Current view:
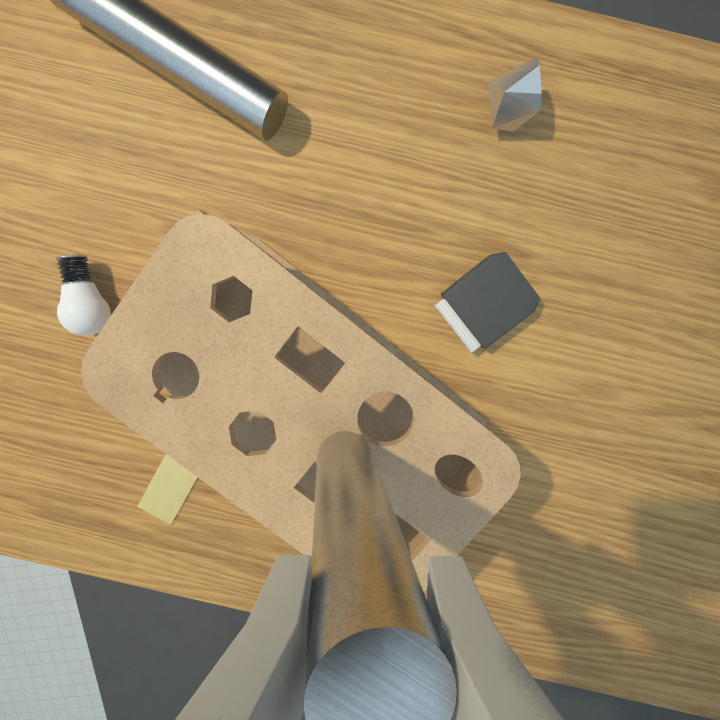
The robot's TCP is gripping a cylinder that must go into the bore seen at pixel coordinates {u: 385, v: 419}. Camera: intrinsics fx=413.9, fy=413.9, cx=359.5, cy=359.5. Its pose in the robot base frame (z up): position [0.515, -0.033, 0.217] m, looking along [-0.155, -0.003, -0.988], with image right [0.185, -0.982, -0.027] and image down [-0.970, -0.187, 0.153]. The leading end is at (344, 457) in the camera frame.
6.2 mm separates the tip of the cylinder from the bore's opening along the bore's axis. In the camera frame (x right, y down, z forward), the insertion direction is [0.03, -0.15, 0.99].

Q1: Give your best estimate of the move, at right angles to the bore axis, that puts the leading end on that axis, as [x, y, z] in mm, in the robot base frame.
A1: [18.2, -14.3, 0.0]
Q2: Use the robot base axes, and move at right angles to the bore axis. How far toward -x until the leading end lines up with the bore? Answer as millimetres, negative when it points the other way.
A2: -18.2
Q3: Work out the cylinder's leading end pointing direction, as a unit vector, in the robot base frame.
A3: [-0.09, 0.10, -0.99]
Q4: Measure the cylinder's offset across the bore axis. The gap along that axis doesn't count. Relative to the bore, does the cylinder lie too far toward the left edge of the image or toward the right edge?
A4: It lies too far toward the left edge.
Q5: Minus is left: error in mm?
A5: -16.8 mm
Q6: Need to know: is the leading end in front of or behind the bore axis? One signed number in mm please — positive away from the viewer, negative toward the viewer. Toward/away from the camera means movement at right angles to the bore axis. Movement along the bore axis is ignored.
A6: 15.9
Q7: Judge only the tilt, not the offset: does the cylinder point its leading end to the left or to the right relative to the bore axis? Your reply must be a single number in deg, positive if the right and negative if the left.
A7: -6.3
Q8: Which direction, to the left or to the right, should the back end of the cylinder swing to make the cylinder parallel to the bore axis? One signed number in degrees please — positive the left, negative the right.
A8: 6.3
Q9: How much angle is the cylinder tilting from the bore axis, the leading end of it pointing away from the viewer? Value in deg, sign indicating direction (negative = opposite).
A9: 4.1
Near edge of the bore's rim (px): (386, 391)
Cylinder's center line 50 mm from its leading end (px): (352, 511)
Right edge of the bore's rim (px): (413, 420)
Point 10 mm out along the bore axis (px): (386, 426)
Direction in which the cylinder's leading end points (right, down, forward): [-0.09, -0.09, 0.99]
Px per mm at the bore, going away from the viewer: 2.2
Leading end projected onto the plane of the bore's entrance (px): (345, 452)
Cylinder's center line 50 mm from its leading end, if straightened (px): (333, 521)
